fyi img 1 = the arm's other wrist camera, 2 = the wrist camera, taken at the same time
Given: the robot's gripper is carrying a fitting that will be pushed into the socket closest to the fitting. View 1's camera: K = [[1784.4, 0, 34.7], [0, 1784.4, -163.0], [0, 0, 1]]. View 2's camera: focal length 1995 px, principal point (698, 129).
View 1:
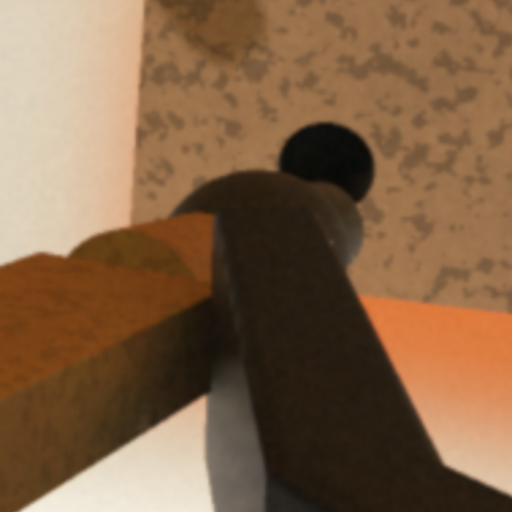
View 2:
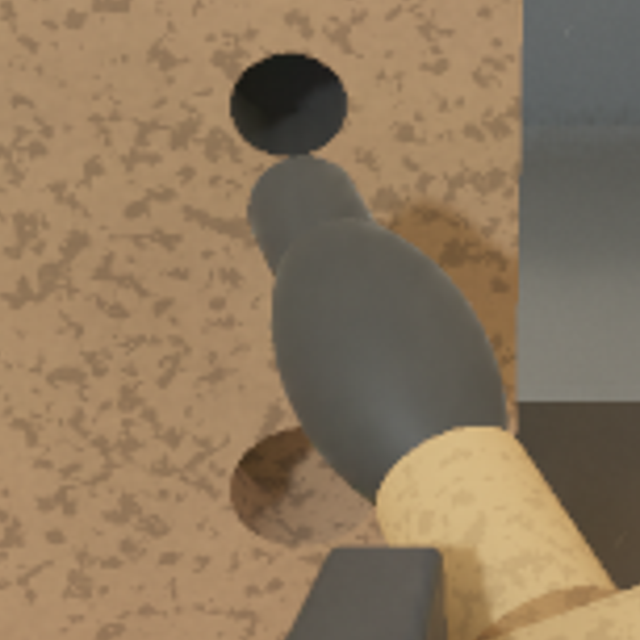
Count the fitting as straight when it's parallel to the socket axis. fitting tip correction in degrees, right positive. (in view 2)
17
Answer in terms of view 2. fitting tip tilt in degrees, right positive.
-17
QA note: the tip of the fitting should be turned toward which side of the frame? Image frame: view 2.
Right
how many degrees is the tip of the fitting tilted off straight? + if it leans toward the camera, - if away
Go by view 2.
+13°
